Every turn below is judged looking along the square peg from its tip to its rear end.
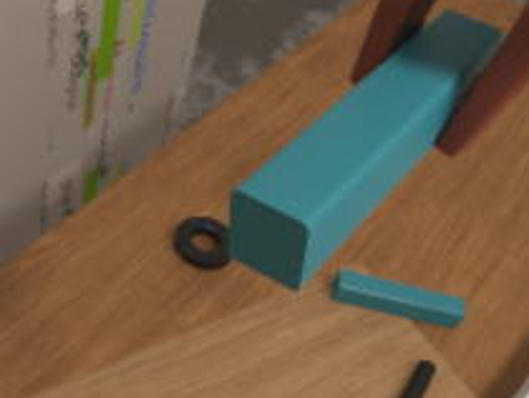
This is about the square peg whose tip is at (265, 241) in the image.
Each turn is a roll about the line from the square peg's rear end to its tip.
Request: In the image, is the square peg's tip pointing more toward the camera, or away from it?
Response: Toward
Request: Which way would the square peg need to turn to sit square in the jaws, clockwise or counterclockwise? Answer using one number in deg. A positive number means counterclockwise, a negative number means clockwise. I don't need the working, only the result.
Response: -12
